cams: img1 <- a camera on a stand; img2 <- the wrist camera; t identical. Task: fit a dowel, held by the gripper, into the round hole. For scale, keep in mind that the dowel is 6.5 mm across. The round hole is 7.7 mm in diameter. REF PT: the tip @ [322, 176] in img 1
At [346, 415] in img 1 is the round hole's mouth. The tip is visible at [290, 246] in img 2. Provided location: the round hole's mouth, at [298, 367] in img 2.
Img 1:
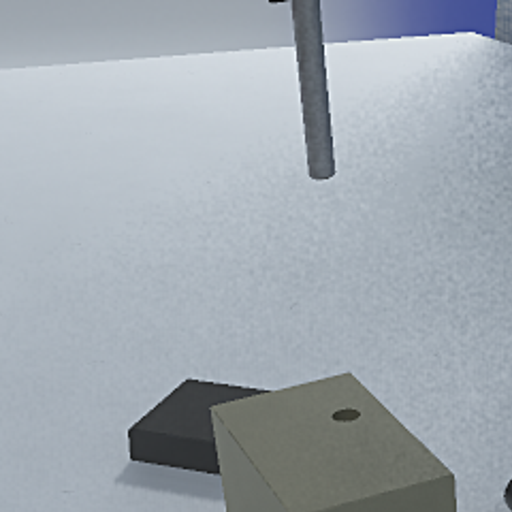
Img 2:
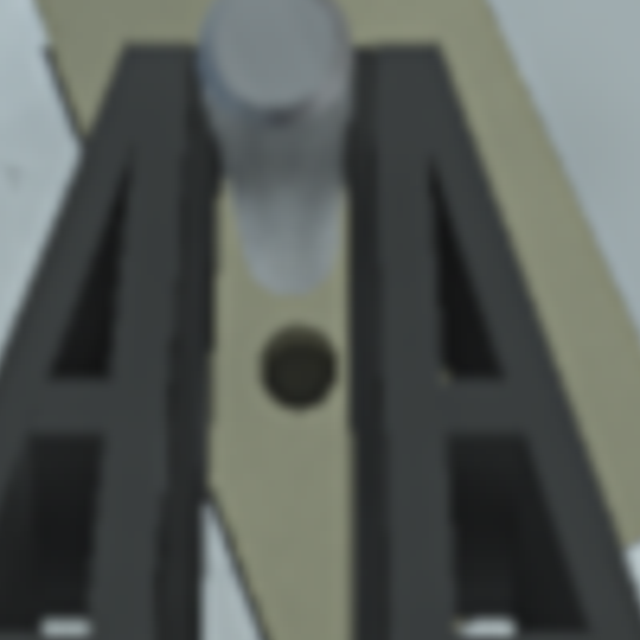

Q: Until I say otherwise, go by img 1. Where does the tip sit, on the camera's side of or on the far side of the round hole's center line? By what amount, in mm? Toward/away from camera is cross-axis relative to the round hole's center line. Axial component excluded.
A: camera's side, 3.6 mm
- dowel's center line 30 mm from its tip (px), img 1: [309, 48]
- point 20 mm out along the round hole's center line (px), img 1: [339, 346]
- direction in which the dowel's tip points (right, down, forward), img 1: [0.11, 0.86, 0.50]
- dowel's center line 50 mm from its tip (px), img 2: [281, 133]
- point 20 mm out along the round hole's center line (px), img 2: [297, 351]
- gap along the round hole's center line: 66.1 mm
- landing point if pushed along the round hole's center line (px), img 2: [297, 326]
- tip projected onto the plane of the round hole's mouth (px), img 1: [346, 421]
